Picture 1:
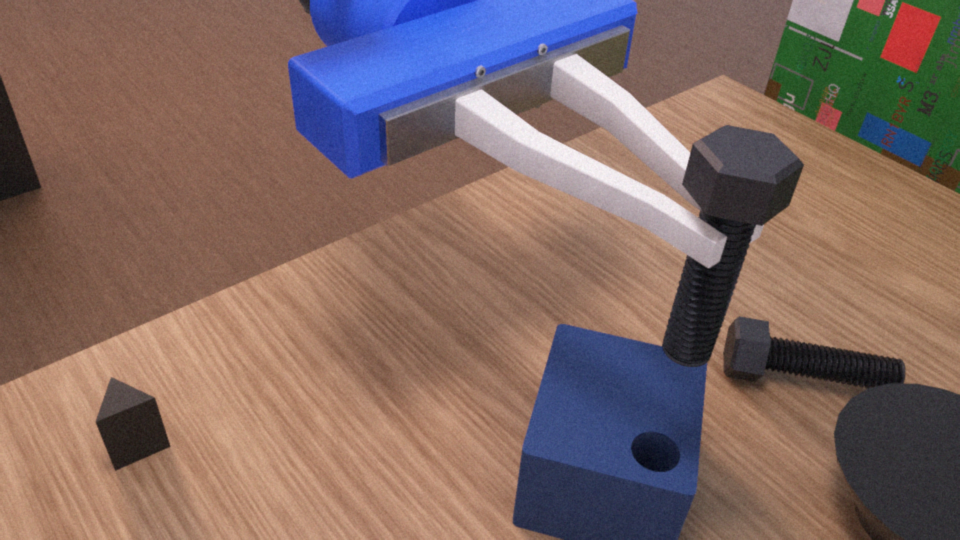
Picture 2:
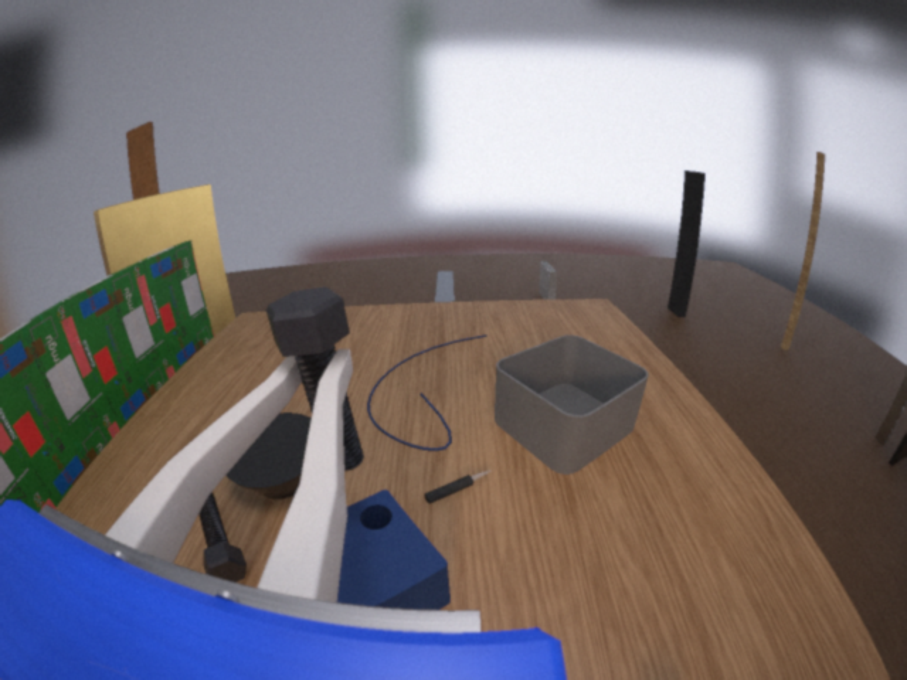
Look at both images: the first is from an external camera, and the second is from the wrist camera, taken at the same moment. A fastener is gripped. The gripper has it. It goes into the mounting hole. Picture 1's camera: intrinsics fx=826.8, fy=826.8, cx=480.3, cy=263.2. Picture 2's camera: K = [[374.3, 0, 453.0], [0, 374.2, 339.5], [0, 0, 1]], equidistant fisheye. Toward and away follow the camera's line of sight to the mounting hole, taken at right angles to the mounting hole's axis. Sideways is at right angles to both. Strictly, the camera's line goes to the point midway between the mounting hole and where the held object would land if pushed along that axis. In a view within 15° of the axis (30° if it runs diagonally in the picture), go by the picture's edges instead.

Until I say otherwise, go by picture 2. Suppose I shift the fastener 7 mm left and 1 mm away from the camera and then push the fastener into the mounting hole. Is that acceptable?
No. That move goes the wrong way. Tilt the fastener's back end 2 degrees right, pivoting on its tip. Shift the fastener 7 mm right and 1 mm away from the camera. Then slide it straight in.
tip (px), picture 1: [686, 350]
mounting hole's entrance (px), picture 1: [655, 451]
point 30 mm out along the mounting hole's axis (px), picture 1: [669, 407]
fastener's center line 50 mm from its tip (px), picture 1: [717, 251]
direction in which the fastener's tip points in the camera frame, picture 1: [-0.07, 0.78, 0.63]
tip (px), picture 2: [347, 459]
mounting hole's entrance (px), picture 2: [376, 516]
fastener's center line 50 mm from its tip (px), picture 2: [323, 383]
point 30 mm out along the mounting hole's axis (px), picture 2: [367, 487]
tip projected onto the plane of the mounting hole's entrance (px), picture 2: [366, 520]
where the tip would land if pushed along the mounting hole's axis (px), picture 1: [658, 439]
